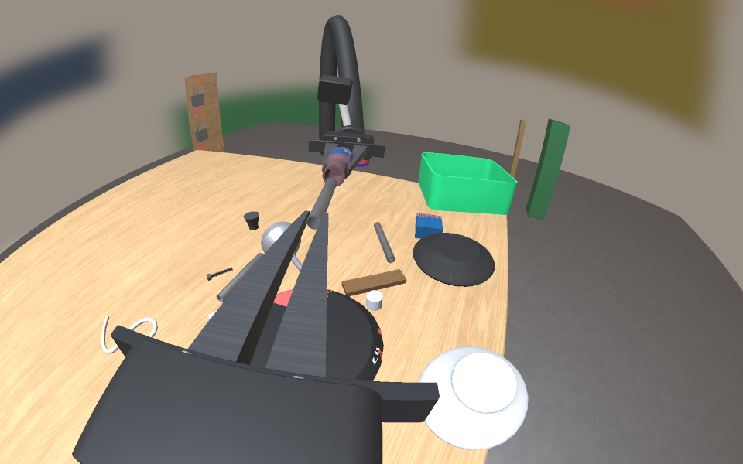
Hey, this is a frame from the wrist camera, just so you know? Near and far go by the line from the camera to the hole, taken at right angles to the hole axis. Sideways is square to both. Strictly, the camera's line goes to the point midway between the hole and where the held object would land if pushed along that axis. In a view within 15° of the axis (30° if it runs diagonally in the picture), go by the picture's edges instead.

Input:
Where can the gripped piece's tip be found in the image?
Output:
(331, 182)

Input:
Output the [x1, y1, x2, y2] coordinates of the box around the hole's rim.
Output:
[324, 167, 342, 184]

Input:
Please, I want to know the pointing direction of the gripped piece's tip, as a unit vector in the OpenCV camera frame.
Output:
[0.02, -0.48, 0.87]

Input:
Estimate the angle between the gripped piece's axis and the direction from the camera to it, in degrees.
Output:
20°

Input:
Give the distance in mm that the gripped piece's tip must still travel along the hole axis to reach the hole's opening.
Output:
Can't tell exactly from this far: roughly 14 to 42 mm. A closer look would settle it.

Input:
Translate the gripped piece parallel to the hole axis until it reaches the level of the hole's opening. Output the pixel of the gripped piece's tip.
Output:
(335, 174)

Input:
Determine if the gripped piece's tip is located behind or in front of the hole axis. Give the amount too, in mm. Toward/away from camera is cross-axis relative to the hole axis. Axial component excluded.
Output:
In front, 2.6 mm

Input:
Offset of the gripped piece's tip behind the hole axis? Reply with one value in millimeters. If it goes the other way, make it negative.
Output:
-2.6

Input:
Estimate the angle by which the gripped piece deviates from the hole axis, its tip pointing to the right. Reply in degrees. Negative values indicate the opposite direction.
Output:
0
